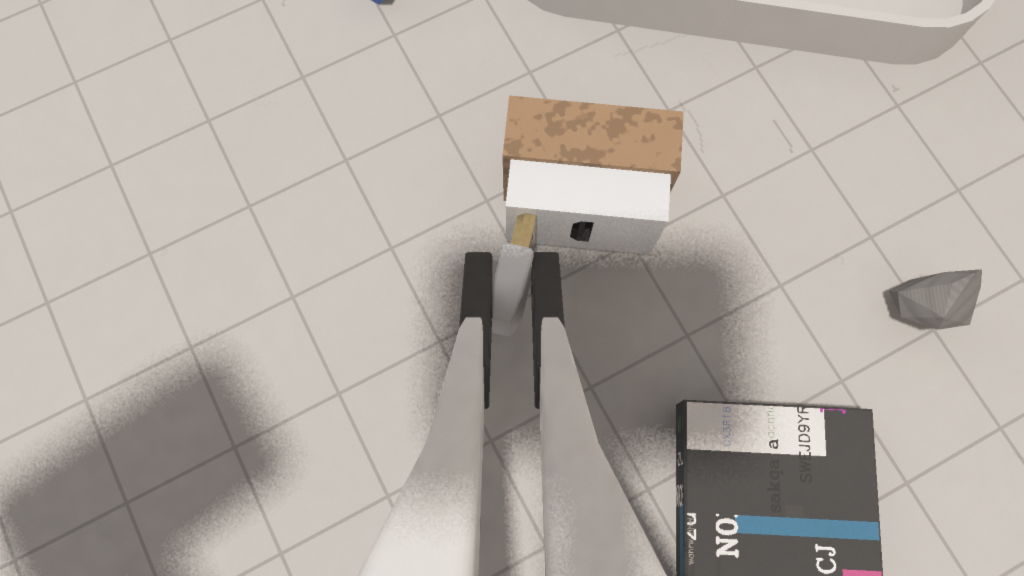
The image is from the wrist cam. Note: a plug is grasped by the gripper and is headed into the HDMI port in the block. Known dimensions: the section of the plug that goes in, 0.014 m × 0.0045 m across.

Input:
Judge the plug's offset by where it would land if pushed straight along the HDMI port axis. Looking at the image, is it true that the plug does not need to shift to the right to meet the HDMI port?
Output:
No
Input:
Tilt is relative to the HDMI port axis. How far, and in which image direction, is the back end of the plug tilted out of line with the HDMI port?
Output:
7° to the left
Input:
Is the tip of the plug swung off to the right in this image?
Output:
Yes.
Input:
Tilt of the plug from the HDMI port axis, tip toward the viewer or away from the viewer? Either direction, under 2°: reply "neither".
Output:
away
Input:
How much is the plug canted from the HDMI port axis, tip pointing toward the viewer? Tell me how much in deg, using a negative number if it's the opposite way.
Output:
-7
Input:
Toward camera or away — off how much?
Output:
3.2 mm toward the camera.
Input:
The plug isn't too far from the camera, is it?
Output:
No, it isn't.
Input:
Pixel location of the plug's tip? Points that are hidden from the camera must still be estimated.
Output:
(526, 226)
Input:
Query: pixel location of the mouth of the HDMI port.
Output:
(581, 231)
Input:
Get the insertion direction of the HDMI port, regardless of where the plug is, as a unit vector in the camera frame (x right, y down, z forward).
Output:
[0.10, -0.96, 0.26]
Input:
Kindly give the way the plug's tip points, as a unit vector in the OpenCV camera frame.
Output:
[0.22, -0.90, 0.37]
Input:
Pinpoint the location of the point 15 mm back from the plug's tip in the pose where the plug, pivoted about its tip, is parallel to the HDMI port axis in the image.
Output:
(520, 286)
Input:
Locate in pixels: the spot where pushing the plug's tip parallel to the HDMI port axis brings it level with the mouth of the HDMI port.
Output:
(526, 222)
